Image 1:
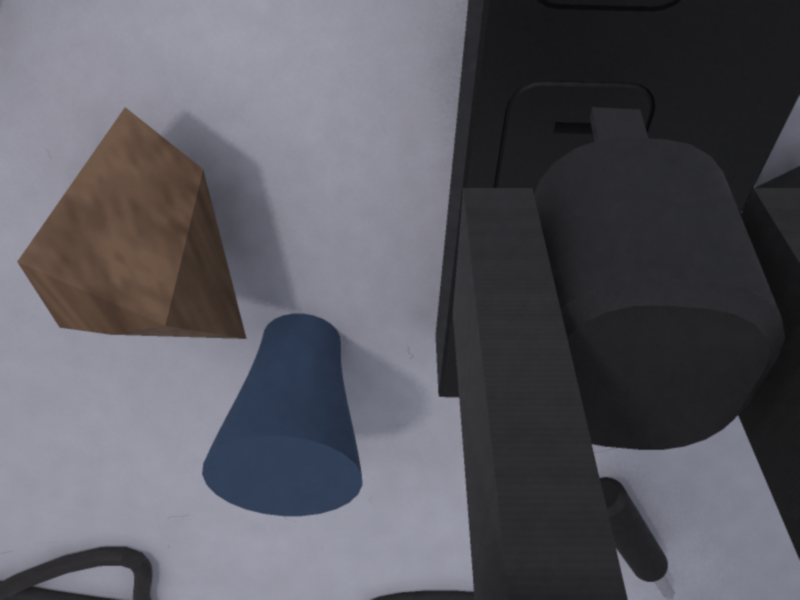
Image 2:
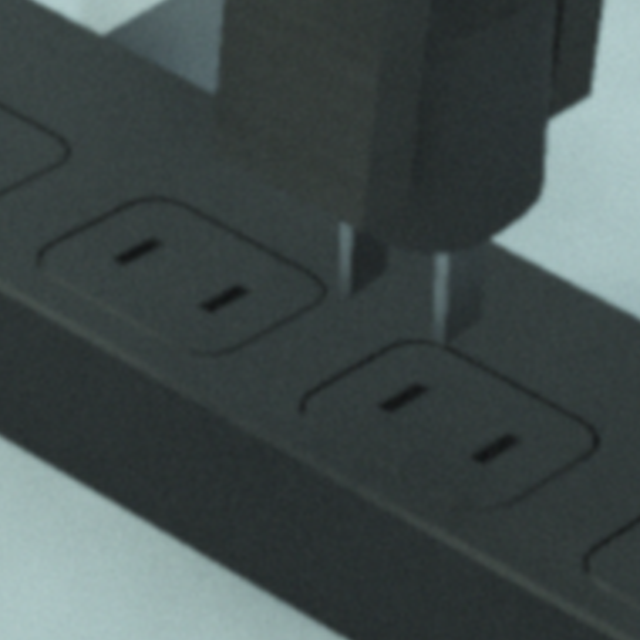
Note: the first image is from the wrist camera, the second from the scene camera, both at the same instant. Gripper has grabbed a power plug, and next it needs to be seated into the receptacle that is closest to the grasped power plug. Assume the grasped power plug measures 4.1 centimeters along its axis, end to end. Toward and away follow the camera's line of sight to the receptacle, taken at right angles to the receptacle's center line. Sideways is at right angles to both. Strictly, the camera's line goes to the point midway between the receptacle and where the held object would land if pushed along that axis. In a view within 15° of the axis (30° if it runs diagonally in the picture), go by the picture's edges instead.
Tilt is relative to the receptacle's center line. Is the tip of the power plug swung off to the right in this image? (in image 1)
Yes.
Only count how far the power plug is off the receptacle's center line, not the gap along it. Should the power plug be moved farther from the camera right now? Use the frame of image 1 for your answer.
Yes
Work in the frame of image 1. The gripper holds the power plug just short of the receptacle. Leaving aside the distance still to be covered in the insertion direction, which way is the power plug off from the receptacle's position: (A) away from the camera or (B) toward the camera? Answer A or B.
B
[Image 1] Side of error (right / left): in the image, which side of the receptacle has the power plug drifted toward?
Right
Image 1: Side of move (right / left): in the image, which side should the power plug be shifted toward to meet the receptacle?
Left
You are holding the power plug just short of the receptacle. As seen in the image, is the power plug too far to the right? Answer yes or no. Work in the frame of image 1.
Yes
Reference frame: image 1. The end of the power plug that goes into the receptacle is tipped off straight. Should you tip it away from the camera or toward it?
toward
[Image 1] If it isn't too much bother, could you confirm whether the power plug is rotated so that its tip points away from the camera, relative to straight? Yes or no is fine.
Yes
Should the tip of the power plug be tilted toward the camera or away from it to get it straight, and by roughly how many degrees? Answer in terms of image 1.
Toward the camera, 2.8°
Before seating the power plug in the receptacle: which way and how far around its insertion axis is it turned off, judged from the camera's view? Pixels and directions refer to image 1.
counterclockwise 1.5°
